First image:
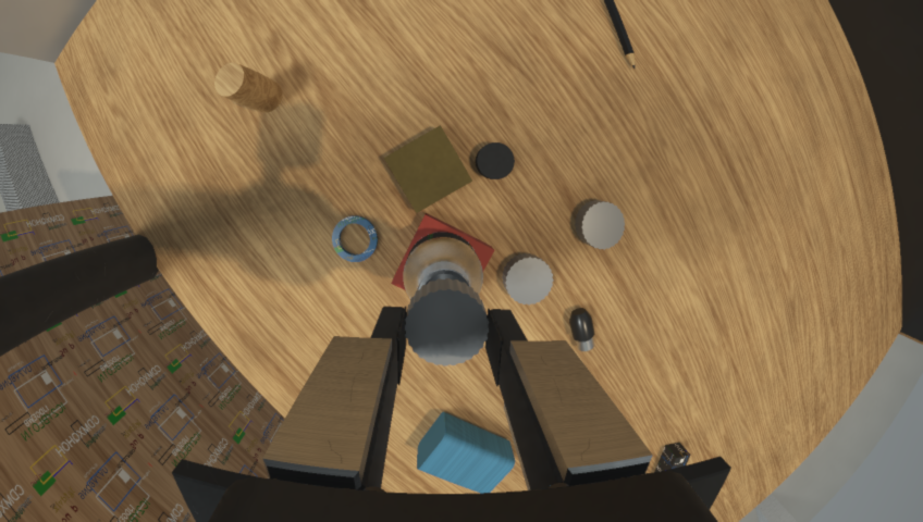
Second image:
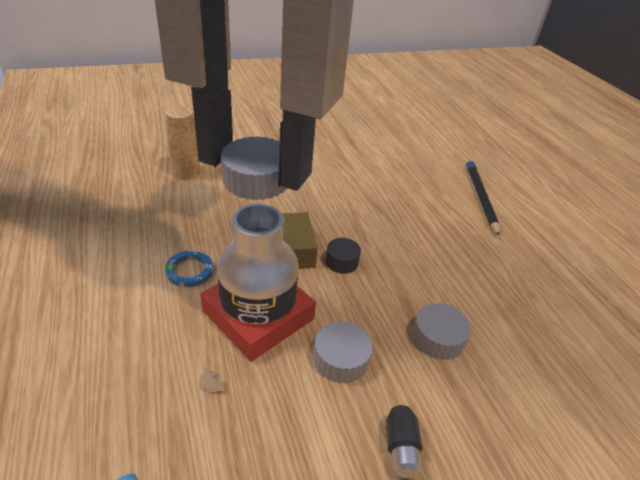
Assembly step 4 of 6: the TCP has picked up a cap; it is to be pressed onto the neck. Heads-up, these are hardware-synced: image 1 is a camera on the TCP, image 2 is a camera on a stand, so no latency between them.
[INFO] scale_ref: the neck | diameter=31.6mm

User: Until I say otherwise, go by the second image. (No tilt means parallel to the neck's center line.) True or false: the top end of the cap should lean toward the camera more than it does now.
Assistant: False
